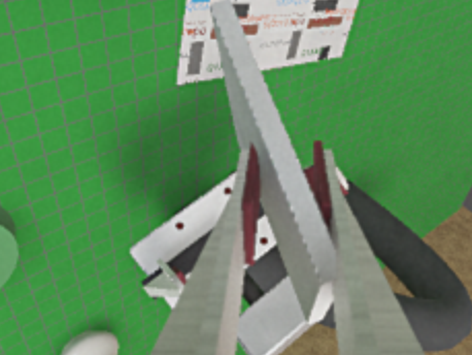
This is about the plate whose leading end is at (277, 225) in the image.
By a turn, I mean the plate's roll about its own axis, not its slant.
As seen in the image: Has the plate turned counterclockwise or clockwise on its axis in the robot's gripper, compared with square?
counterclockwise

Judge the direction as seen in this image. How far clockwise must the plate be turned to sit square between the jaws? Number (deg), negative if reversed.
+20.6

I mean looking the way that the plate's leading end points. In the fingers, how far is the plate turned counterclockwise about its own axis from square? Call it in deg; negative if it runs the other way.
+20.6

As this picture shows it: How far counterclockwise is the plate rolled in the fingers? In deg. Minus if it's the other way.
+20.6

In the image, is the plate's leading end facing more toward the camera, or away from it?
away
